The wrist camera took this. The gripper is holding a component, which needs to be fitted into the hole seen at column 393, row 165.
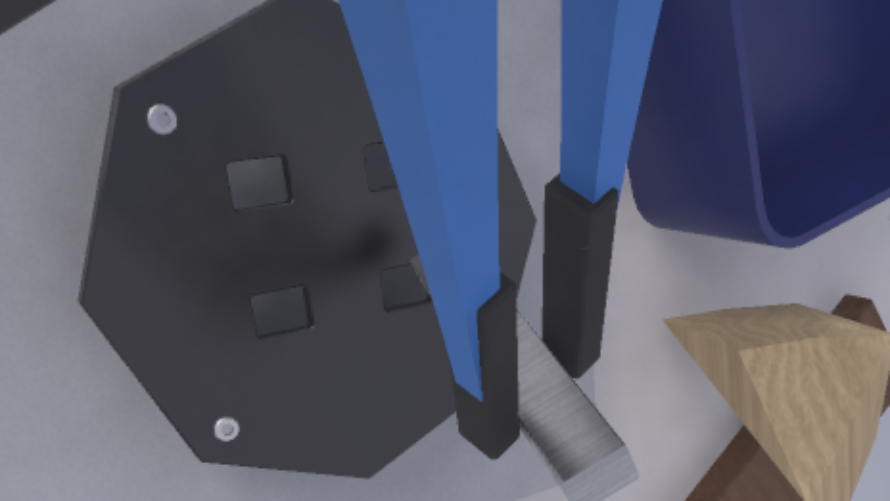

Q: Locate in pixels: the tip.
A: x=440, y=261

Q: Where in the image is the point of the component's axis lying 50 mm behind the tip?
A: x=549, y=409

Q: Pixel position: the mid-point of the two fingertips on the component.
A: x=530, y=394

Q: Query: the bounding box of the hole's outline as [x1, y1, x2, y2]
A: [364, 139, 421, 191]

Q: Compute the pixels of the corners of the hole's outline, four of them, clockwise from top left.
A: x=364, y=145, x=416, y=139, x=421, y=183, x=369, y=191

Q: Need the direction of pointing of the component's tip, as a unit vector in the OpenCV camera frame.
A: [-0.39, -0.60, 0.70]

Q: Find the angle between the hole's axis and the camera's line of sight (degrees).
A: 27°

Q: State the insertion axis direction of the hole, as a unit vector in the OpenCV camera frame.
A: [-0.56, -0.30, 0.77]

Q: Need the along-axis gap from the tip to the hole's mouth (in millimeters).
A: 13.8 mm

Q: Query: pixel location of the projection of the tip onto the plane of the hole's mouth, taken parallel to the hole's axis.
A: x=406, y=251

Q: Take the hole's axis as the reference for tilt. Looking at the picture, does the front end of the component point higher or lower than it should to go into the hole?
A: higher

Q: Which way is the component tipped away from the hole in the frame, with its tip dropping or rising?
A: rising

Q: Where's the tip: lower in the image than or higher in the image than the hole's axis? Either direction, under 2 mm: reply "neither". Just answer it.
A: lower

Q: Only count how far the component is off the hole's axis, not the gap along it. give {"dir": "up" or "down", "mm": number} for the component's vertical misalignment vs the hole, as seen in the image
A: {"dir": "down", "mm": 15.5}

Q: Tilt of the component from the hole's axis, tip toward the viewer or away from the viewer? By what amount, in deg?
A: away, 6°

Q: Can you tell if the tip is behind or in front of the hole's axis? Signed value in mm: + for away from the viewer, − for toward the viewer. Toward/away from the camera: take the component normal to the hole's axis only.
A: 5.6

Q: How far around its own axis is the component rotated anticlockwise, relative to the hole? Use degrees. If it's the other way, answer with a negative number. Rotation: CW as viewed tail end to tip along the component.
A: 26

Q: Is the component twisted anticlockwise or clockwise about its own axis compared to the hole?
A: anticlockwise
